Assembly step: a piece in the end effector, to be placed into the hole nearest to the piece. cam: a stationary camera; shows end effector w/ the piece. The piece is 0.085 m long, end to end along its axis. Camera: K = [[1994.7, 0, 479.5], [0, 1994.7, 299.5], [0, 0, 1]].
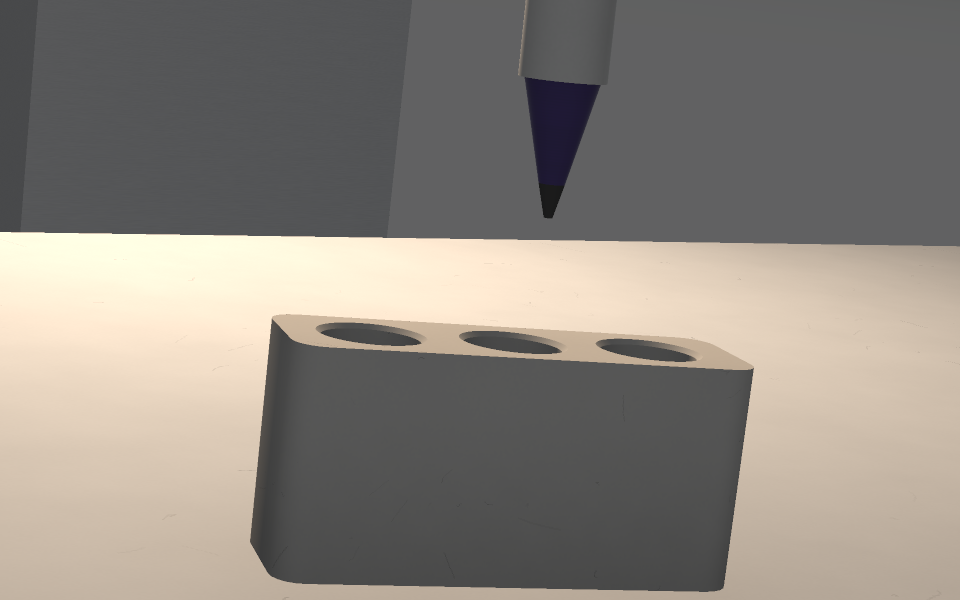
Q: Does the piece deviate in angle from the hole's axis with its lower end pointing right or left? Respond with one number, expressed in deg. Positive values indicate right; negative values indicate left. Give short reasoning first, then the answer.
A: Lower end at (548, 217)
30 mm back along its center line: (563, 76)
If it were straight, that would be at (564, 76)
The difference has a component of 1.7 px left
At about 4.79 px/mm, that's 1.7 / 4.79 = 0.4 mm
Its back end leans asin(0.4 / 30) = 1° that way, so its lower end points right
=> 1

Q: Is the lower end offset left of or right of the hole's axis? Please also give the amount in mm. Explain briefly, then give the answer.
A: Lower end at (548, 217), hole at (513, 342)
Gap along the axis ≈ 27.4 mm
Pushed straight in, it lands at (532, 344)
Its miss has a component of 19.7 px right
Scale that way ≈ 4.68 px/mm
Offset = 19.7 / 4.68 = 4.2 mm
=> right, 4.2 mm
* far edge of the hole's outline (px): (514, 333)
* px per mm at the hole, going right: 4.7
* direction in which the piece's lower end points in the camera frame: [-0.10, 0.98, 0.17]
